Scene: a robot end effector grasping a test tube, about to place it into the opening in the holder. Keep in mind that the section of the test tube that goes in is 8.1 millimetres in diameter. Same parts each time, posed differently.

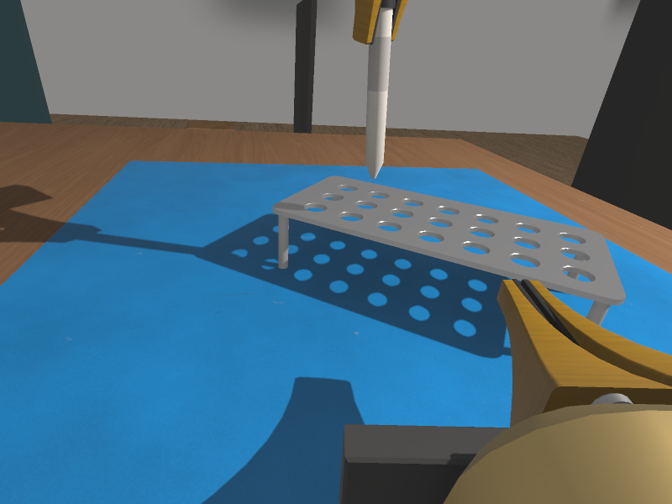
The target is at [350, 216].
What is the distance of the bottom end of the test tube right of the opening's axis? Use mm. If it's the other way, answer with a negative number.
8.2

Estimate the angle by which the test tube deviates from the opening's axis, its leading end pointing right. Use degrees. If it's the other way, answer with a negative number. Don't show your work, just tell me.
4
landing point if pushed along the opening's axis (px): [368, 217]

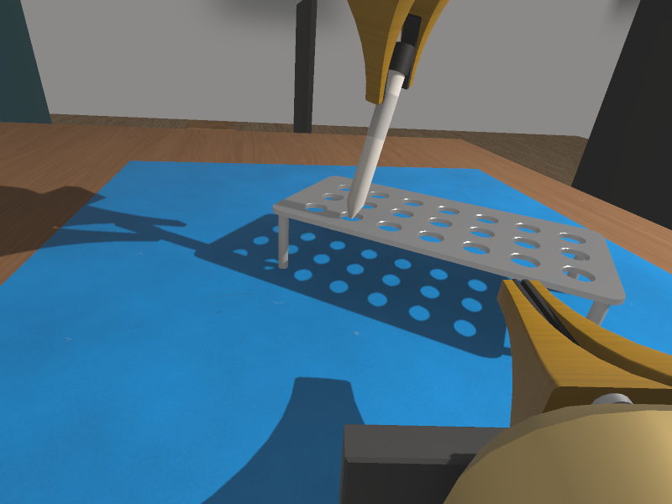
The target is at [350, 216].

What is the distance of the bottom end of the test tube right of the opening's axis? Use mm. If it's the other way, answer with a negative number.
-0.1

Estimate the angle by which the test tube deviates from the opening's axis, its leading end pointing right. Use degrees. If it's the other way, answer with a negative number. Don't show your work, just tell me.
-12
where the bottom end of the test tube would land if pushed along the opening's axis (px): [350, 219]

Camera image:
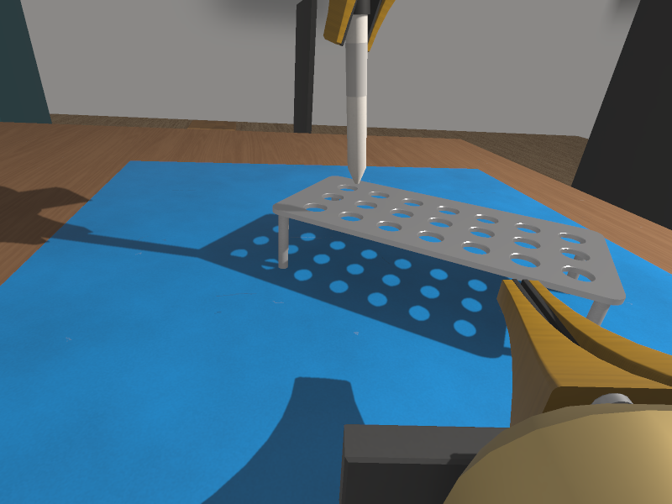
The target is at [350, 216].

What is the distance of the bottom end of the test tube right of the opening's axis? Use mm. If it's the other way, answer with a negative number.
1.2

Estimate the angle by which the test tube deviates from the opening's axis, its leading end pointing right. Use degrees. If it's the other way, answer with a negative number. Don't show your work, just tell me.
6
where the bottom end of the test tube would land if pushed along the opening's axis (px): [353, 217]

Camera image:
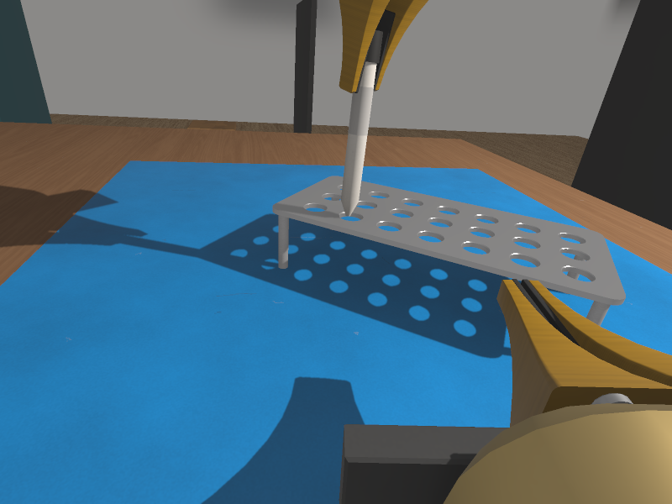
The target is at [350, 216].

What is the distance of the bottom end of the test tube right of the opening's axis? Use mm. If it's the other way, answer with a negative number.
-1.4

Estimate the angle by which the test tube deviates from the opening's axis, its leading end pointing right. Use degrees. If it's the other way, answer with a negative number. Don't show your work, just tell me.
-1
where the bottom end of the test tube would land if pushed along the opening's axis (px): [347, 217]

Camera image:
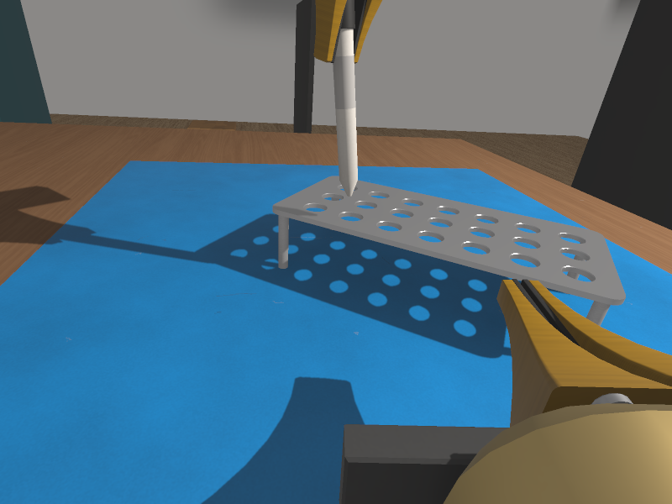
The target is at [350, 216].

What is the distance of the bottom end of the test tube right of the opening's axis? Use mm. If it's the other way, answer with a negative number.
-1.6

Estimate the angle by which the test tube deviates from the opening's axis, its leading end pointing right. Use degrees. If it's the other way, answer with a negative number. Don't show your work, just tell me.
8
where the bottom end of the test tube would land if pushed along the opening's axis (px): [347, 219]

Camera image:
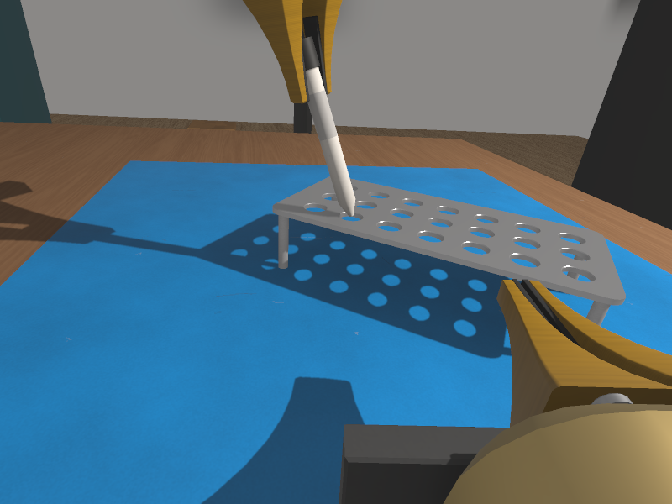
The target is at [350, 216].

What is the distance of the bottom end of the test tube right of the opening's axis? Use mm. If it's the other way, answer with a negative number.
0.2

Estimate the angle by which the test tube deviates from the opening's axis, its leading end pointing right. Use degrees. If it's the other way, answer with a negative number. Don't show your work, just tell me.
21
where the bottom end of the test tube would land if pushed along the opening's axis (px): [351, 216]

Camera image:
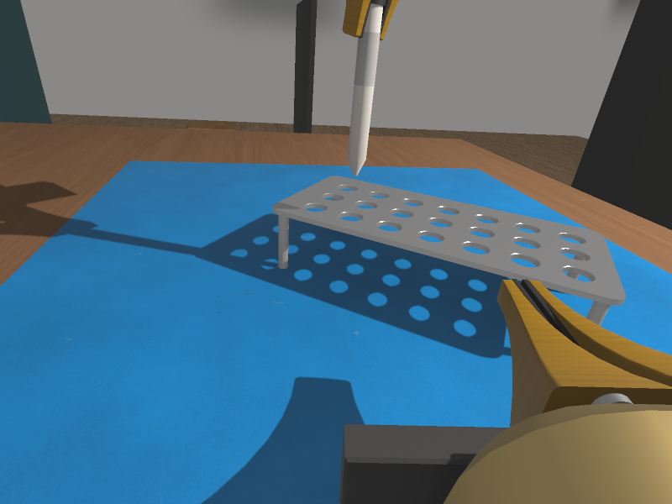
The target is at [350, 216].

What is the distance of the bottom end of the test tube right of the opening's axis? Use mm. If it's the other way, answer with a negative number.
0.0

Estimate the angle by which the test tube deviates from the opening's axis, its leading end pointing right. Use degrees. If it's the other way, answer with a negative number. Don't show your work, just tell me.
0
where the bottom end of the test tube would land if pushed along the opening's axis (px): [350, 216]

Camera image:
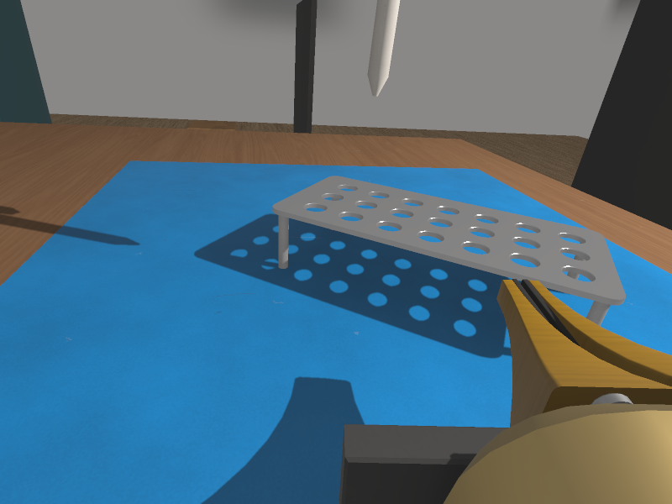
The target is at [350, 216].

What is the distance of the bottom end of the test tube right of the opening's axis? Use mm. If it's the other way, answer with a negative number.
4.8

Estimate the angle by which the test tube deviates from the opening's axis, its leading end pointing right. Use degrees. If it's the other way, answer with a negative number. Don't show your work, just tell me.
-2
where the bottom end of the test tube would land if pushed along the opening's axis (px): [360, 219]
